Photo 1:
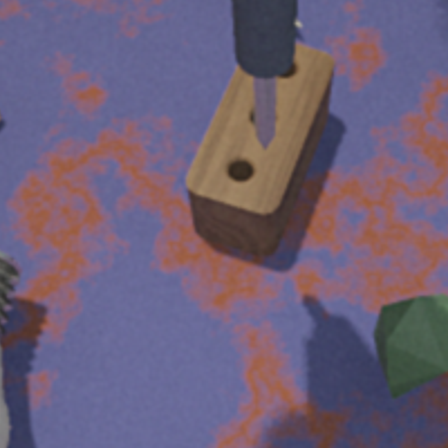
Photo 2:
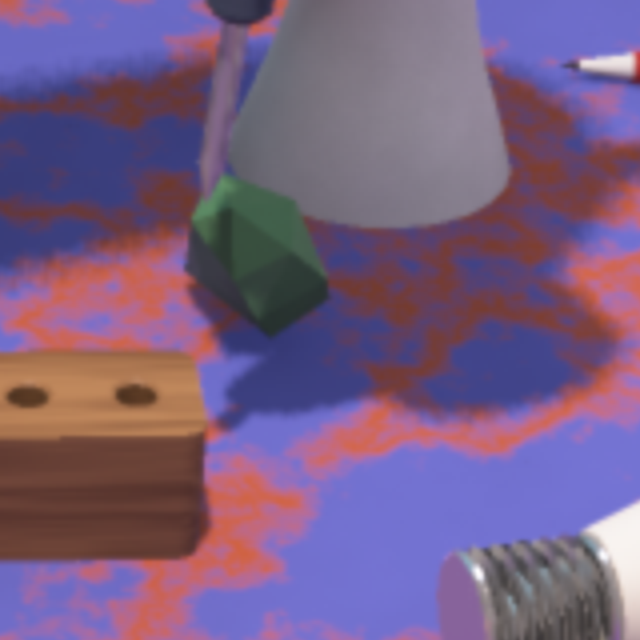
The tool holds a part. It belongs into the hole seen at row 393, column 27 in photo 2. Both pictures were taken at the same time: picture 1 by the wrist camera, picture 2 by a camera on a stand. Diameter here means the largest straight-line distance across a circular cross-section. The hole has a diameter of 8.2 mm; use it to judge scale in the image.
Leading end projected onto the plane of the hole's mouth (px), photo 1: (265, 215)
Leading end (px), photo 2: (206, 201)
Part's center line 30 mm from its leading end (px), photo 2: (229, 59)
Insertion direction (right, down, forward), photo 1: [0.00, 0.38, 0.93]
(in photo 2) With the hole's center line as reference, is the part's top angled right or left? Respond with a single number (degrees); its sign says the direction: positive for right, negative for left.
+5
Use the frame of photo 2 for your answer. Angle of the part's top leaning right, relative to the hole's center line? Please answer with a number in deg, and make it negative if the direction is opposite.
+5
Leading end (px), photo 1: (265, 148)
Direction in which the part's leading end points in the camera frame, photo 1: [0.00, 0.29, 0.96]
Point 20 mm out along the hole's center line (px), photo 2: (30, 305)
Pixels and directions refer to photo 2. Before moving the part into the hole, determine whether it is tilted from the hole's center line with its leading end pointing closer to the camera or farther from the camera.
Closer
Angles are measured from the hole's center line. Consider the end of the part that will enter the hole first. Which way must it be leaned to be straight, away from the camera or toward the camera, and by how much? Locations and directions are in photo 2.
Away from the camera, 2°
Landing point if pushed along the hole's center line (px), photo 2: (195, 356)
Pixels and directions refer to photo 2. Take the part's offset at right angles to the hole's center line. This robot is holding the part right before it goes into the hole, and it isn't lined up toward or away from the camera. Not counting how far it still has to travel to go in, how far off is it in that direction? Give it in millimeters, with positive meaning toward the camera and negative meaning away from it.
-16.5 mm
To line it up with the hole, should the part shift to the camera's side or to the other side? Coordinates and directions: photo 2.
the camera's side
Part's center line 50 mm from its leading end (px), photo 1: (264, 25)
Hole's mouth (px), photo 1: (263, 116)
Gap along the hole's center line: 35.3 mm
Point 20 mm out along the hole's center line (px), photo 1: (263, 75)
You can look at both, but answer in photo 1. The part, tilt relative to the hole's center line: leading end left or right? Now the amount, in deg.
0°
